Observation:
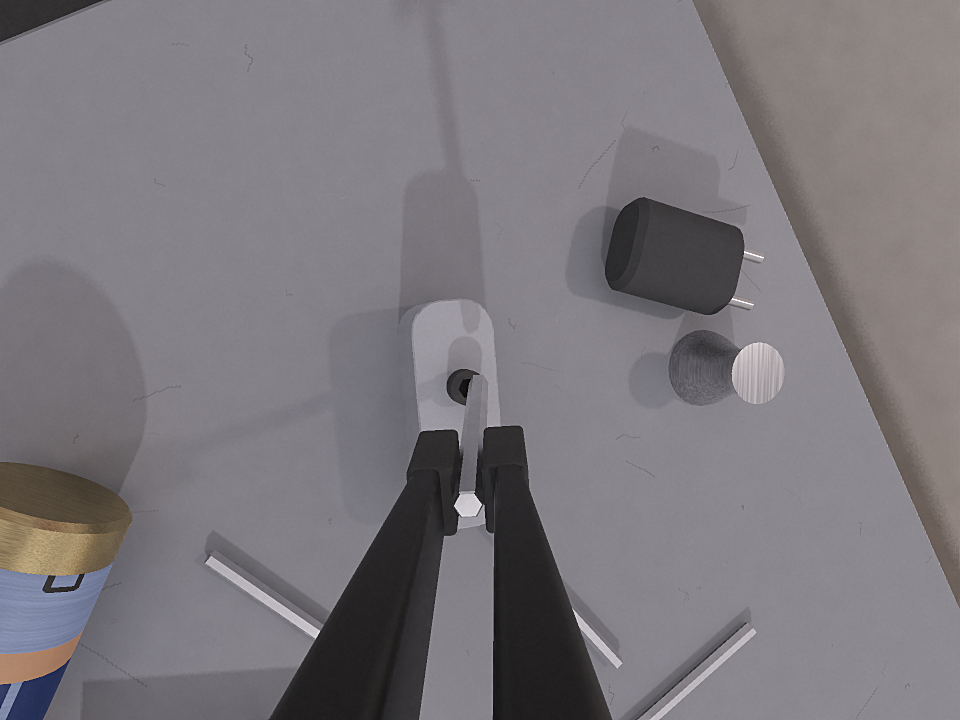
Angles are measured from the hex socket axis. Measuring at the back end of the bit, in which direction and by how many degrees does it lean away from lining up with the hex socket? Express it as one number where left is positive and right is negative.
+16°

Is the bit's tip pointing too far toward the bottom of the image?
No

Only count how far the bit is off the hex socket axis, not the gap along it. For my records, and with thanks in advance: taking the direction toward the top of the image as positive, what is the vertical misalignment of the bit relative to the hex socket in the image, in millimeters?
+2.0 mm

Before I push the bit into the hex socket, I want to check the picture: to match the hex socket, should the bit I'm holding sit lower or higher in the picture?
lower

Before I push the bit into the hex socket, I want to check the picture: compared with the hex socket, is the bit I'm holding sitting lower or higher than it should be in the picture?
higher

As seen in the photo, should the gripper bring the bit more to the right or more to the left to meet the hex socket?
It should bring it more to the left.
